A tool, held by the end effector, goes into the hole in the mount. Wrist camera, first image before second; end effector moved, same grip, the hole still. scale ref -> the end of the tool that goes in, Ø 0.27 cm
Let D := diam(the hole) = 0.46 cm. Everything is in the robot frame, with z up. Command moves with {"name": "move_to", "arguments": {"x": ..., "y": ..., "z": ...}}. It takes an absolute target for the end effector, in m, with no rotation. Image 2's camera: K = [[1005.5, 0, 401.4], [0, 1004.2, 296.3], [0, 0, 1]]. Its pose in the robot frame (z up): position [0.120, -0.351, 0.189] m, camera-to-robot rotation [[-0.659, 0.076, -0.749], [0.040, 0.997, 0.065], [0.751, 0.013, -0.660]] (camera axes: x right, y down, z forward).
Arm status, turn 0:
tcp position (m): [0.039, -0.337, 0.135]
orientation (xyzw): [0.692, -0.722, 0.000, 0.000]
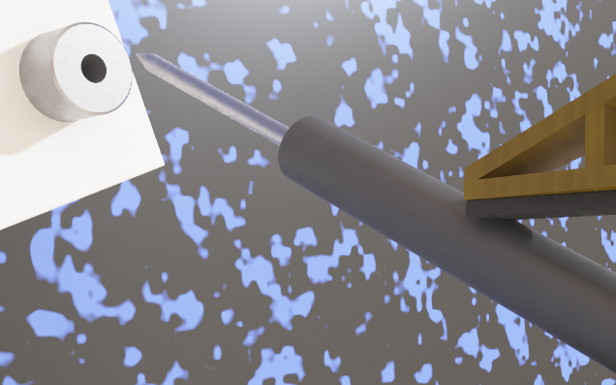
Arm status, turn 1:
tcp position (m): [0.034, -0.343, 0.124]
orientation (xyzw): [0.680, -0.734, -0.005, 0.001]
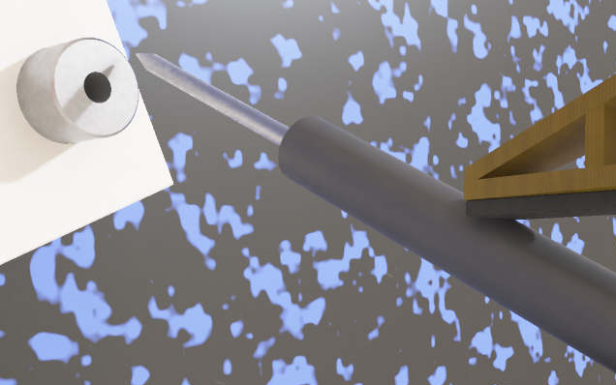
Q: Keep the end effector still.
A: {"name": "move_to", "arguments": {"x": 0.034, "y": -0.343, "z": 0.124}}
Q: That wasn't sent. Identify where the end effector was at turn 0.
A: [0.039, -0.337, 0.135]
